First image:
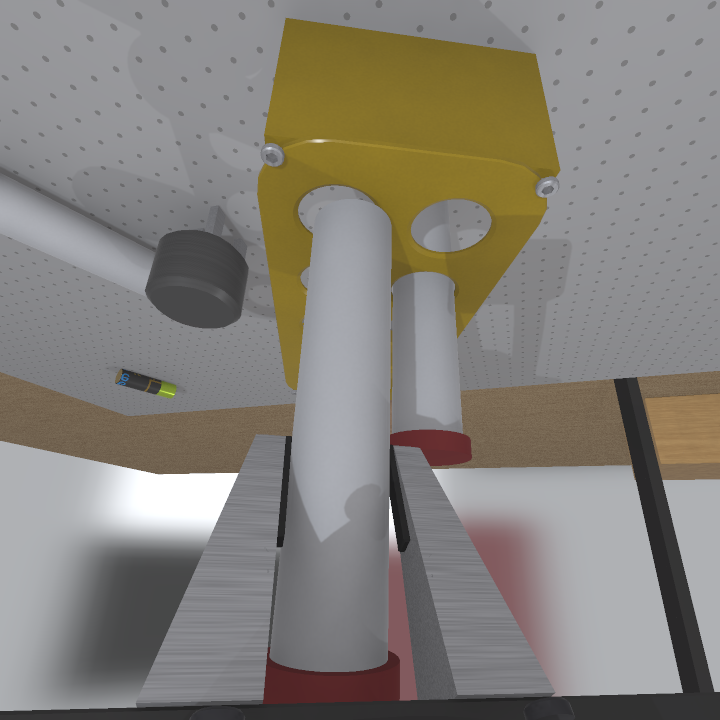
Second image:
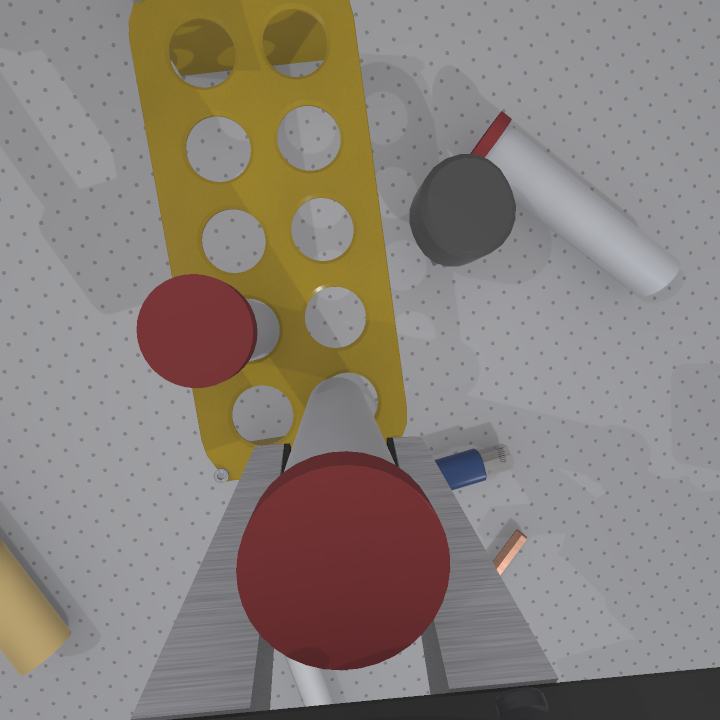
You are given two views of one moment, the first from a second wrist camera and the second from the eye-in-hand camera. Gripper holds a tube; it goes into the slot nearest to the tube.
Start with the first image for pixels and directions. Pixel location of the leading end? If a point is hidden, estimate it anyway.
(353, 225)
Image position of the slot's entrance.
(338, 219)
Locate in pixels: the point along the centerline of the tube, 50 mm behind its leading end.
(344, 387)
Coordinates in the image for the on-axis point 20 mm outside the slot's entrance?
(334, 276)
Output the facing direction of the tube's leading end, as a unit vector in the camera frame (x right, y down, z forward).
[0.04, -0.91, 0.40]
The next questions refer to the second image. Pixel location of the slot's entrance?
(348, 402)
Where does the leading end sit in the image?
(337, 405)
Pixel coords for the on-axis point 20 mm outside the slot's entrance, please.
(350, 413)
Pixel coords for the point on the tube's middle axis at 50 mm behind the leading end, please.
(338, 440)
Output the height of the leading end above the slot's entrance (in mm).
1.7 mm
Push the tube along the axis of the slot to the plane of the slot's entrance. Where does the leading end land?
(337, 404)
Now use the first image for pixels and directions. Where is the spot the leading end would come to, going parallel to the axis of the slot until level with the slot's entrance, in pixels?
(353, 220)
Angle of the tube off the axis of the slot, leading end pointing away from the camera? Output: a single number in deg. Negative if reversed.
0
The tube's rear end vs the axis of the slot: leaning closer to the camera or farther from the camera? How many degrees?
0°
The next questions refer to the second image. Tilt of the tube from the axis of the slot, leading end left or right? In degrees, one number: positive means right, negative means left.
0
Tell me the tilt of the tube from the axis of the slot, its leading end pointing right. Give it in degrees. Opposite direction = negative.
0
